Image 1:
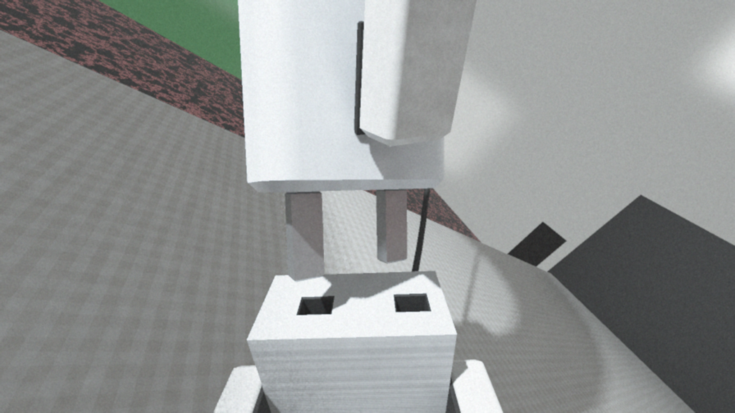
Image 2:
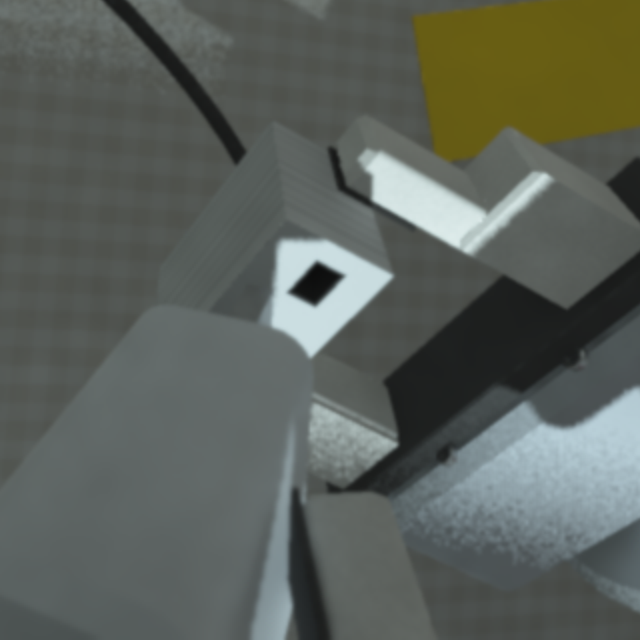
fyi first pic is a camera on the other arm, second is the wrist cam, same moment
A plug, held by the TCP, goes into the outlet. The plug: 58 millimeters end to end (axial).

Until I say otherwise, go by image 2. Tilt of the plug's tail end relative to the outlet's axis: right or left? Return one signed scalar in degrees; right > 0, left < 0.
-17

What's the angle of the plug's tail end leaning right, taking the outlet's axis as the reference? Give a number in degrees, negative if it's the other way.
-17

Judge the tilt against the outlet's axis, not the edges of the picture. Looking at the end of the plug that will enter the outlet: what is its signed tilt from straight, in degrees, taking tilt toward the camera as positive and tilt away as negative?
-14°

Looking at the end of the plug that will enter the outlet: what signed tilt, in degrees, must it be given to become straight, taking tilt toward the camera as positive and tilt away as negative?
14°

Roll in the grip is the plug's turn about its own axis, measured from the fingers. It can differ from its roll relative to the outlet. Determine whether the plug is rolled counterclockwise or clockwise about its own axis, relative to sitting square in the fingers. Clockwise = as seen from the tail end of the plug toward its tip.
Clockwise

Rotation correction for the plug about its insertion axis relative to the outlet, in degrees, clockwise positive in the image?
+33

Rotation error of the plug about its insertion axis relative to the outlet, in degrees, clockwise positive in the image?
-33
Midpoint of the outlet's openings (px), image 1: [363, 303]
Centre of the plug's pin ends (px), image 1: [353, 268]
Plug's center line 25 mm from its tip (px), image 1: [350, 156]
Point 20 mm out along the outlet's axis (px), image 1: [359, 228]
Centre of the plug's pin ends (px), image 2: [257, 367]
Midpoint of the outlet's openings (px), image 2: [275, 327]
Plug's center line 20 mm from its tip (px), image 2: [217, 457]
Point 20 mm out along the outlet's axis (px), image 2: [286, 434]
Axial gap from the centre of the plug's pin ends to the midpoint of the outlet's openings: 8 mm
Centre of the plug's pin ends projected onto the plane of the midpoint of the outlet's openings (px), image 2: [255, 328]
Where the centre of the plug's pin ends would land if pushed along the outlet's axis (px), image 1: [355, 295]

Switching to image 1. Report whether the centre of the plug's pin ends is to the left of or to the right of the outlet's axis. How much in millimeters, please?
2 mm left

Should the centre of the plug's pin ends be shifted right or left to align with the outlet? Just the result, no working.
Right
